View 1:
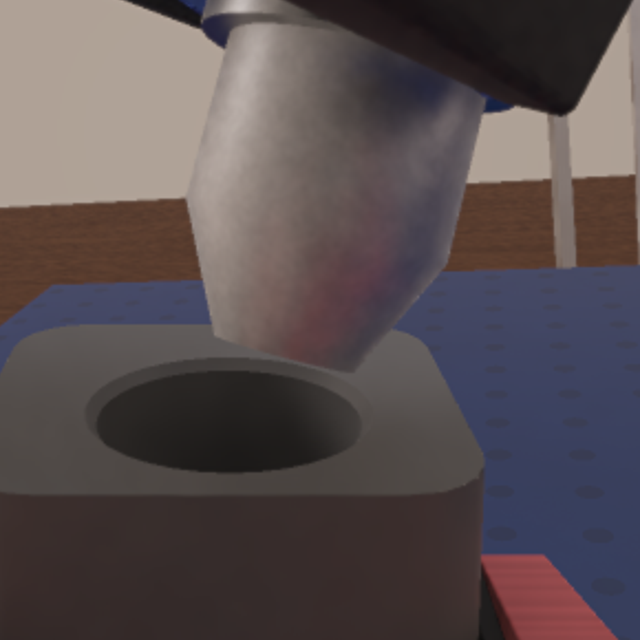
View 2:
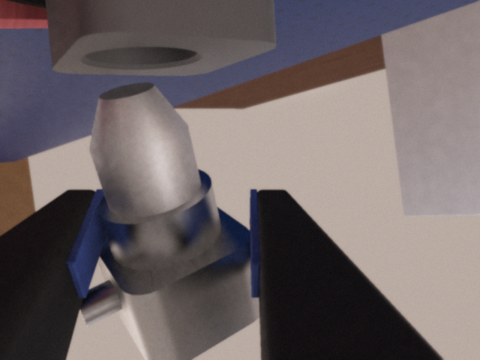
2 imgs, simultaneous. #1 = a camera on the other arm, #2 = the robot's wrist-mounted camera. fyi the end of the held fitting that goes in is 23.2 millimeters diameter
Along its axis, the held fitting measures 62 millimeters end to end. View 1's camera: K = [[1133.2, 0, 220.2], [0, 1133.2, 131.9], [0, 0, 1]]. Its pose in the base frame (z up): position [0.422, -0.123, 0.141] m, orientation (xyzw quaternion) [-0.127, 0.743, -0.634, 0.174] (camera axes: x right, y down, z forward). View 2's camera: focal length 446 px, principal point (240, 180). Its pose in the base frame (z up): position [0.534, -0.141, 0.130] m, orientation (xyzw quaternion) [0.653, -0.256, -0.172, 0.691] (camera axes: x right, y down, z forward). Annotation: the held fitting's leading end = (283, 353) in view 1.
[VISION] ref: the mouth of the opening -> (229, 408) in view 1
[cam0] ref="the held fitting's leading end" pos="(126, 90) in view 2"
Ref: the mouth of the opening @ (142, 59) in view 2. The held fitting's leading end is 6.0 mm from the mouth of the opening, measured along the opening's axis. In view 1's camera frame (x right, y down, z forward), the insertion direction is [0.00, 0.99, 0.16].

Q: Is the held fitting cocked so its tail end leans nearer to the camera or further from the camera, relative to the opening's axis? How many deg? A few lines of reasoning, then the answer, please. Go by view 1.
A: If it were straight, the held fitting would be seen about 70° from end-on
It's seen about 87° from end-on
Its tail end leans 87 - 70 = 17° further from the camera, so its tip points nearer to the camera
=> further, 17°
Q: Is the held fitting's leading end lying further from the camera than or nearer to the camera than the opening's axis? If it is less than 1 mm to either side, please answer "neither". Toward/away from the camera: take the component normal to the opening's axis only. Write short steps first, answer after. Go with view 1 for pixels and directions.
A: View 1: tip at (283, 353), opening at (229, 408)
View 2: tip at (126, 90), opening at (142, 59)
Let g be the gap along the axis, d the offset away from view 1's camera, and s the offset to the right in view 1
s ≈ 4.7 mm
In view 1 it looks 4.5 mm out along the axis: 0.92 g + 0.39 d - 0.01 s = 4.5
In view 2 it looks -4.1 mm across the axis (right is positive): 0.93 d - 0.37 s = -4.1
Solving: g = 6.0 mm, d = -2.5 mm
=> nearer
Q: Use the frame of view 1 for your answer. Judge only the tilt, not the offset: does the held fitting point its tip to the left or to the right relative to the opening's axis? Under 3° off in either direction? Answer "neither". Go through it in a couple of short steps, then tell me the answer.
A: Tip at (283, 353)
20 mm back along its center line: (340, 129)
If it were straight, that would be at (285, 122)
The difference has a component of 58.1 px to the right
At about 11.75 px/mm, that's 58.1 / 11.75 = 4.9 mm
Its tail end leans asin(4.9 / 20) = 14° that way, so its tip points to the left
=> left
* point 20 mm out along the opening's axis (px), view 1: (229, 187)
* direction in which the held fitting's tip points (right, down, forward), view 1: [-0.26, 0.96, -0.12]
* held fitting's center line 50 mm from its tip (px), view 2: (176, 270)
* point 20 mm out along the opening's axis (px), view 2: (150, 152)
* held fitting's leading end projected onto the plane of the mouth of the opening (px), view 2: (124, 63)
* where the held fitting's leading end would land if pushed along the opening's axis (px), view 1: (282, 420)
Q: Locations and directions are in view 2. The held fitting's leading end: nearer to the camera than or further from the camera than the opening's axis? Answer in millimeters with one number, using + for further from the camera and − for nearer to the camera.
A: 3.6
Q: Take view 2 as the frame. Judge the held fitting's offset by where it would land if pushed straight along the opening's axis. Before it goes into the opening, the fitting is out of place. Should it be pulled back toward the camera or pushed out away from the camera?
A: Pulled back
